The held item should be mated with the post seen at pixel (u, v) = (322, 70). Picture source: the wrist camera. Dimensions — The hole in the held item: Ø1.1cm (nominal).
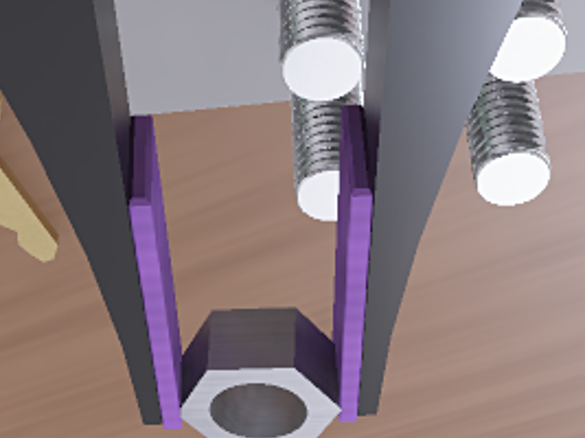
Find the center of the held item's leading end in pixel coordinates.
(261, 351)
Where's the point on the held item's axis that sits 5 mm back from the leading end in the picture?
(259, 386)
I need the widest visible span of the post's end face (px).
83 px
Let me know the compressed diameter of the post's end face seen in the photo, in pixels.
65 px
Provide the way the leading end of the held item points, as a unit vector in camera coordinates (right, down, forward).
[0.04, -0.85, 0.53]
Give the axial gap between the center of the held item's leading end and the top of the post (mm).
27.8 mm
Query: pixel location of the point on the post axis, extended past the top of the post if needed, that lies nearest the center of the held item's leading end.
(334, 252)
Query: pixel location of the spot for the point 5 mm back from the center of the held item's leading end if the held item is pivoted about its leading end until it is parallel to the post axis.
(262, 386)
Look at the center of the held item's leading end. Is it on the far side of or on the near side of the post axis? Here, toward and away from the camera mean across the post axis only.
far side
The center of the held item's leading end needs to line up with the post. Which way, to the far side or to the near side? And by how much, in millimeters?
near side, 16.3 mm
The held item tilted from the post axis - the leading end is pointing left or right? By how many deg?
right, 3 deg
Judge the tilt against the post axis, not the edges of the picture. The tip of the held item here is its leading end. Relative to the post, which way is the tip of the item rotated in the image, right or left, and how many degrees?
Right, 3 degrees
